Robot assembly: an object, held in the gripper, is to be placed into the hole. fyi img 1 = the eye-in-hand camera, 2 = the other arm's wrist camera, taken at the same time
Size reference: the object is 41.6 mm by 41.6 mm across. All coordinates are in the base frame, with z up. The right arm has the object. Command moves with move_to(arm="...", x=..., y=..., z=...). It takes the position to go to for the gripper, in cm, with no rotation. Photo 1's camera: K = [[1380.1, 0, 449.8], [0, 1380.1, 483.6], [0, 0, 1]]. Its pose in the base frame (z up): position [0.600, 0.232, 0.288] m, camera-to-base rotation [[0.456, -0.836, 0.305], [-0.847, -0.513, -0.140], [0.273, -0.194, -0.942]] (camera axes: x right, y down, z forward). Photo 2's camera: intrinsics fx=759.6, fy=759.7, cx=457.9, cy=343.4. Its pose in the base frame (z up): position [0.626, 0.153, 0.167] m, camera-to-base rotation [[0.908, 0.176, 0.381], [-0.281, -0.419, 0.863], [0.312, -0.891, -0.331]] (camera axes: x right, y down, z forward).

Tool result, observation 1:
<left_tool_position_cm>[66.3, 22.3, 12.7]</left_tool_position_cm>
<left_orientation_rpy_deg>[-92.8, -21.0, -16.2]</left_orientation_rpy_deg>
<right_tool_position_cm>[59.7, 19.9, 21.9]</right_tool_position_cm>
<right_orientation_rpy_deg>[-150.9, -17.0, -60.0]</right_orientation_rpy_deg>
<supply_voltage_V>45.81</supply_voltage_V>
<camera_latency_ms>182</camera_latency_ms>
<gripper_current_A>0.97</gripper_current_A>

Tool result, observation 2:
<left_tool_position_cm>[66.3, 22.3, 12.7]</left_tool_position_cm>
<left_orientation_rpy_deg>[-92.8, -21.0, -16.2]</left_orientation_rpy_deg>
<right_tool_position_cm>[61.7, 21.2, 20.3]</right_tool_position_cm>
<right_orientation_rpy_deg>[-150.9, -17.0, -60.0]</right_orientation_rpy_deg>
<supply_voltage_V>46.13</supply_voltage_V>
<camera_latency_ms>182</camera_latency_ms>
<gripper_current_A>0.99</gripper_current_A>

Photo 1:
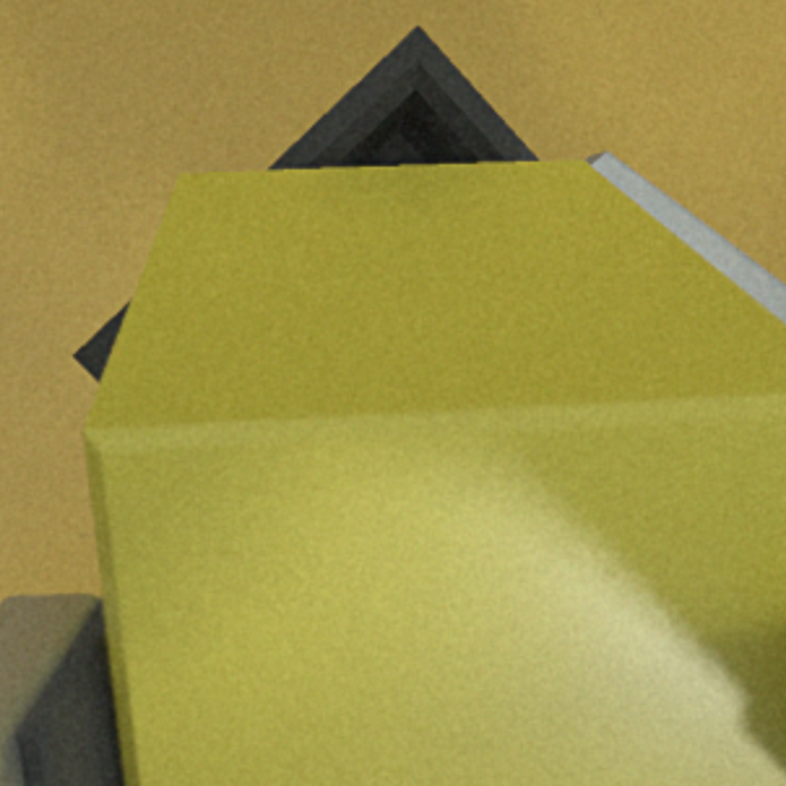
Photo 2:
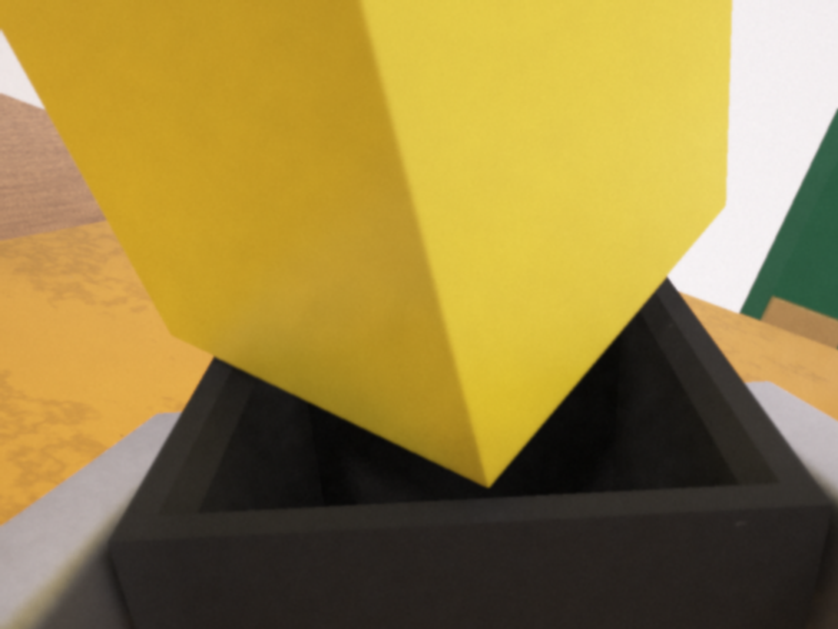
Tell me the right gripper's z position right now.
20.3 cm

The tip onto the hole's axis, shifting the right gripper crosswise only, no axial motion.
move_to(arm="right", x=61.7, y=20.9, z=20.3)

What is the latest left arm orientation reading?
[-92.8, -21.0, -16.2]

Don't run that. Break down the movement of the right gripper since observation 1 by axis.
[2.0, 1.3, -1.6]
